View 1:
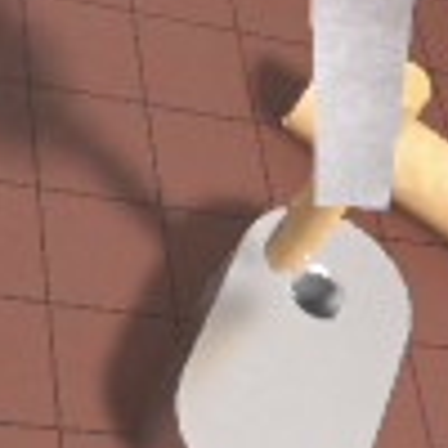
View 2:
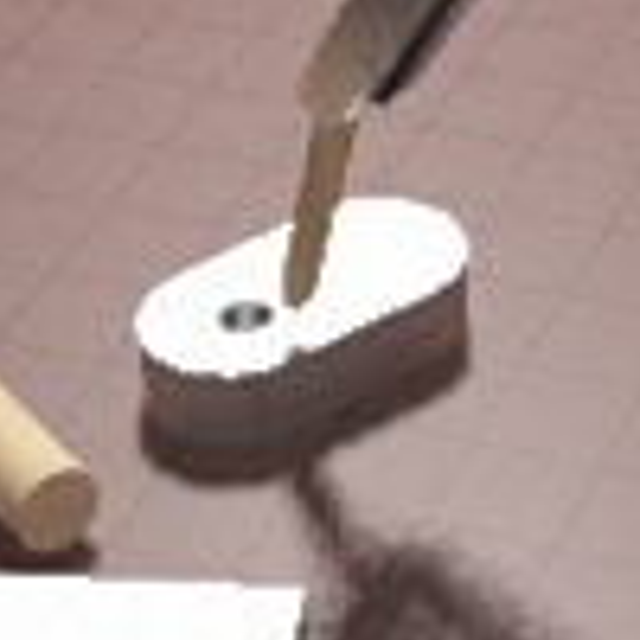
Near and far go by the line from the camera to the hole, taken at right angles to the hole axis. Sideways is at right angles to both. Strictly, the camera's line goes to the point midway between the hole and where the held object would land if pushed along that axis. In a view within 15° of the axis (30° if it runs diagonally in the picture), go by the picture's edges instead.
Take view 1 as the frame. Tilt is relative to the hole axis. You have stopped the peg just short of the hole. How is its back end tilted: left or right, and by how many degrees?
Left, 2°

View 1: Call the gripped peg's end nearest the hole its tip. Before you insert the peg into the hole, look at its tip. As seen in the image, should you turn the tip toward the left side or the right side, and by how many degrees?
The left side, 2 degrees

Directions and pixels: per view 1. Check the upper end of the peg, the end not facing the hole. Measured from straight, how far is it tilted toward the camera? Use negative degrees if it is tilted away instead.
14°

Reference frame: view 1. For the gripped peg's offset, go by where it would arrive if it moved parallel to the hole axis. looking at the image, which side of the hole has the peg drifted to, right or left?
left

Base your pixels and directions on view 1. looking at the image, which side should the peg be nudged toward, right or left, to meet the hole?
right

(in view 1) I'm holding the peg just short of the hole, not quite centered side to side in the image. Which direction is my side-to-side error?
Leftward.
